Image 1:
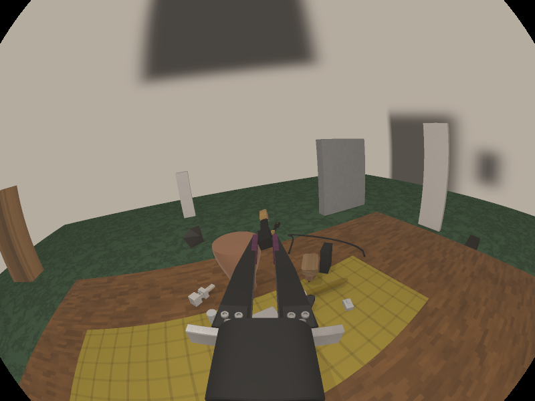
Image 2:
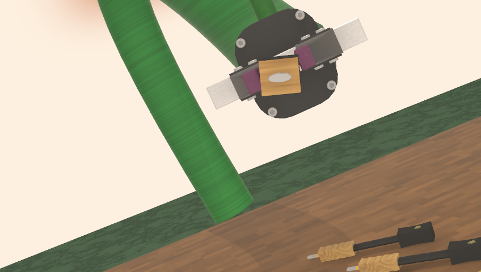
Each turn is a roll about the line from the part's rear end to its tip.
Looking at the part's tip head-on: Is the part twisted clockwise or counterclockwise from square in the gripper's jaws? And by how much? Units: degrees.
19 deg clockwise

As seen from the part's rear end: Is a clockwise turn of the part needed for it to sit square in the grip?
Yes
